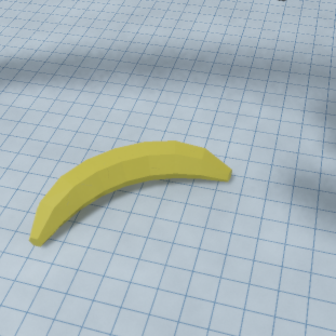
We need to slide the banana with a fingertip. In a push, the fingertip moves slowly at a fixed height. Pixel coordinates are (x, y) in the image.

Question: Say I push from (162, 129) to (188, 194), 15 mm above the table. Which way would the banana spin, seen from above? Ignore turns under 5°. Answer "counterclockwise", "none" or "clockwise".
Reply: clockwise

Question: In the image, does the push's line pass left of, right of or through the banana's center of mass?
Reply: Right of it

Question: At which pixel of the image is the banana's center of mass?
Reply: (124, 175)

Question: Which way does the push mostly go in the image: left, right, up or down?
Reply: down
